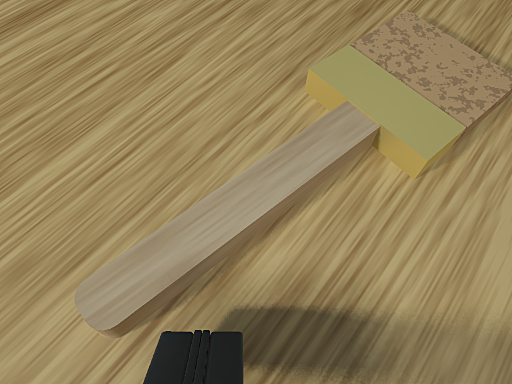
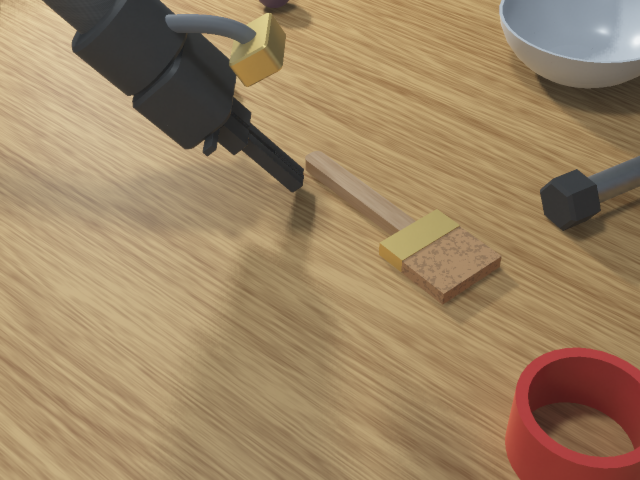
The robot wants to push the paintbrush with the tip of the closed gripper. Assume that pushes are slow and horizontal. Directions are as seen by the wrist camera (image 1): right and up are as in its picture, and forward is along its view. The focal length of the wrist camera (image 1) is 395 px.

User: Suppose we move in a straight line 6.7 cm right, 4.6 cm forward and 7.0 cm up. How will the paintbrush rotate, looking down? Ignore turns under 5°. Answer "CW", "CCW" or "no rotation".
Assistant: no rotation
